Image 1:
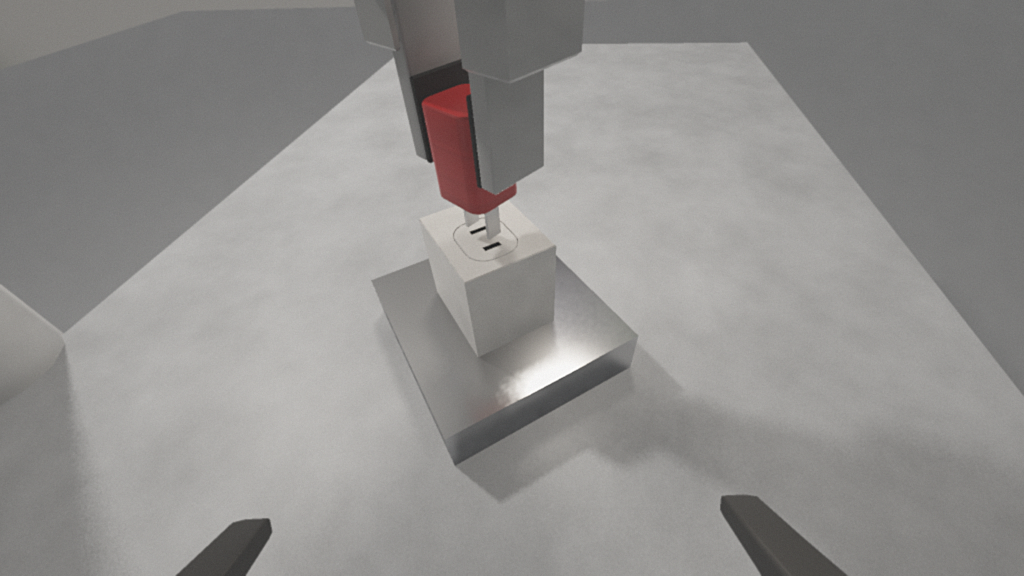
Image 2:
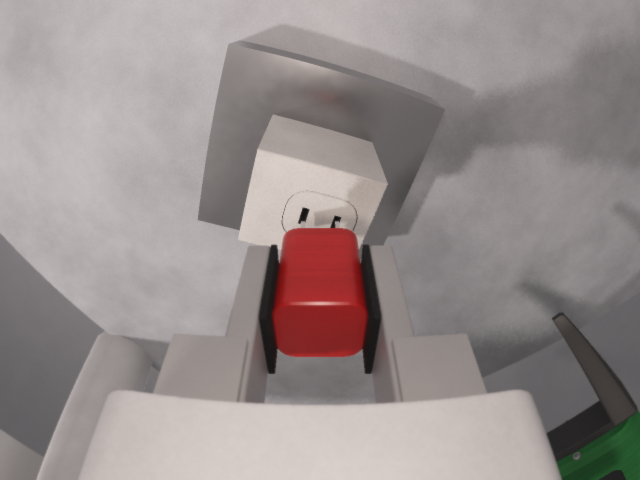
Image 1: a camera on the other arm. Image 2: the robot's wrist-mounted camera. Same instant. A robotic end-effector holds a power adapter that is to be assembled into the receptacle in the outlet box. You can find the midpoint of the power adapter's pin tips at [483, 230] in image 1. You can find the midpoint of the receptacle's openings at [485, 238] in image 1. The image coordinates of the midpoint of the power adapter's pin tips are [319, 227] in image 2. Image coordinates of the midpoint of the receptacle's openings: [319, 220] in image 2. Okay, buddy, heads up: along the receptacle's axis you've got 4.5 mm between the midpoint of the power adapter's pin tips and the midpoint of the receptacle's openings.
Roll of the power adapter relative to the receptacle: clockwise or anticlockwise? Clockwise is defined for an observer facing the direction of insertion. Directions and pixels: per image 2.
Anticlockwise
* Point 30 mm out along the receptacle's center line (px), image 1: [476, 172]
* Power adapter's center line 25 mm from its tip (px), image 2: [319, 270]
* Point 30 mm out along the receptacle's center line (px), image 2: [319, 269]
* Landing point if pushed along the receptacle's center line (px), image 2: [319, 221]
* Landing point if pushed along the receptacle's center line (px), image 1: [484, 238]

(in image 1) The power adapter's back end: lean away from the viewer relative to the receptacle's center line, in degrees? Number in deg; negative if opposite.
0.0

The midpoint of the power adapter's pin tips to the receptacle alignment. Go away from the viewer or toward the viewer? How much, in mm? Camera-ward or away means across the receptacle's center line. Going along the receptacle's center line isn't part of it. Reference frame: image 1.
0 mm
